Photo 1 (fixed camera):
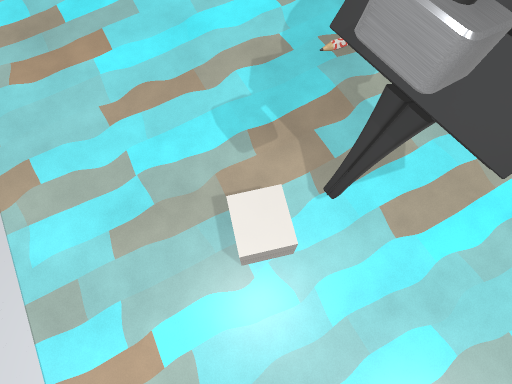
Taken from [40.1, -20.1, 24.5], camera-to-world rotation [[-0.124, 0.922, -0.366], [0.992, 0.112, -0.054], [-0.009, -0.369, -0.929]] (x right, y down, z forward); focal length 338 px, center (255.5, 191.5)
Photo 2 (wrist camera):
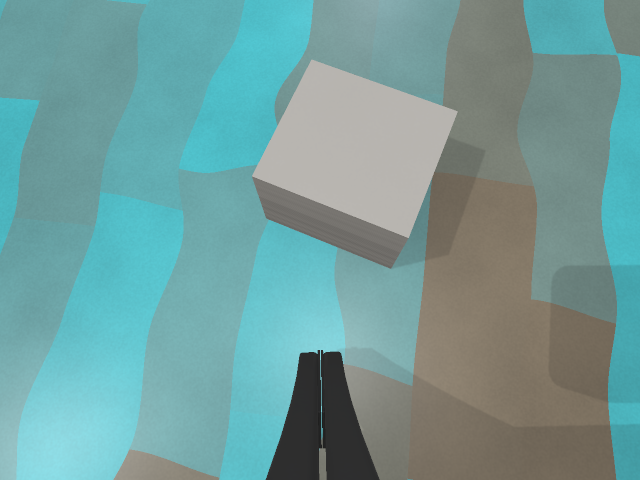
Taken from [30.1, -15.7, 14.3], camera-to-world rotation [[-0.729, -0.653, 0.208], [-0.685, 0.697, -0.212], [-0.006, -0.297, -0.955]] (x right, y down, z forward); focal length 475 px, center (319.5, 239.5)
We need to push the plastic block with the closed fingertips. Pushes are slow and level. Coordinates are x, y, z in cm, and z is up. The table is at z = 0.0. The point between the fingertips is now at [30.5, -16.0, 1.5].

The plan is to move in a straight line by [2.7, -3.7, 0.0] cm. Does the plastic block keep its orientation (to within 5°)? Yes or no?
Yes

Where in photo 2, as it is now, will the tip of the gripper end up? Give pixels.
[341, 202]
